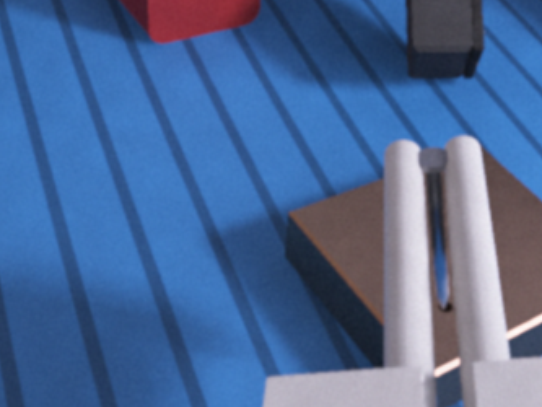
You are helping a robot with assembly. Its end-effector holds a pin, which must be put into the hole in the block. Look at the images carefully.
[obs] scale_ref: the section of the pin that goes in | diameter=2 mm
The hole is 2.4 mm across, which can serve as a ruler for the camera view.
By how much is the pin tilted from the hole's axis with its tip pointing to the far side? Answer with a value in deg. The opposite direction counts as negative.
-1
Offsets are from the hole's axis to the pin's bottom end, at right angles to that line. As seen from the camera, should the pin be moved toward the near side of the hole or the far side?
far
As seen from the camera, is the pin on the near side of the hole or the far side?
near
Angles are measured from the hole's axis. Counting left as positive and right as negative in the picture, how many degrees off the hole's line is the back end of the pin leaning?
12°
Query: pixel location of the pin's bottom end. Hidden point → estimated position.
[443, 308]
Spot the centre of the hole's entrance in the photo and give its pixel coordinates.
[445, 306]
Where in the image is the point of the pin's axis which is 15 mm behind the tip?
[437, 229]
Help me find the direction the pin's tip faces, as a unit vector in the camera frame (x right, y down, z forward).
[0.05, 0.83, 0.56]
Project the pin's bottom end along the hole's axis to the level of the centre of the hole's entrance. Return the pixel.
[435, 341]
